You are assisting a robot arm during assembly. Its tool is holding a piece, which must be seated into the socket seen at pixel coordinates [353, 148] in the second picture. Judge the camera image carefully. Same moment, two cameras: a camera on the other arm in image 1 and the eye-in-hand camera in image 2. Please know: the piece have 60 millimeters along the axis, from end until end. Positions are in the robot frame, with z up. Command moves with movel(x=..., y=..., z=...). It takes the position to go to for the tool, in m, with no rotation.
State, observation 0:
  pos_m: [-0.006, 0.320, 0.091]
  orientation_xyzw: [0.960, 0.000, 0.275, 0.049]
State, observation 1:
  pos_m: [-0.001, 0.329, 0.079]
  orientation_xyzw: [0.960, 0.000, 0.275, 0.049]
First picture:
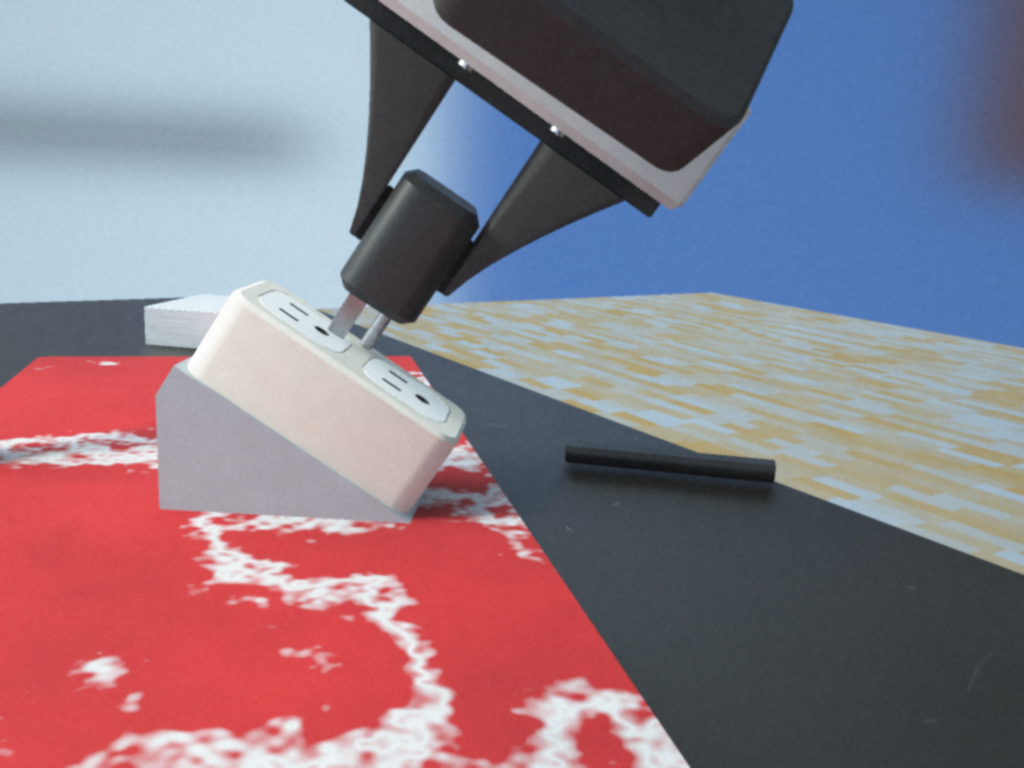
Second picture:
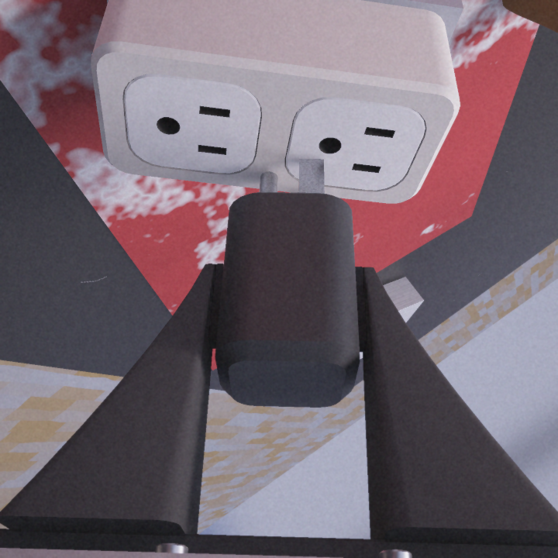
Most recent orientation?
[0.960, 0.000, 0.275, 0.049]

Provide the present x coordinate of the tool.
-0.001 m
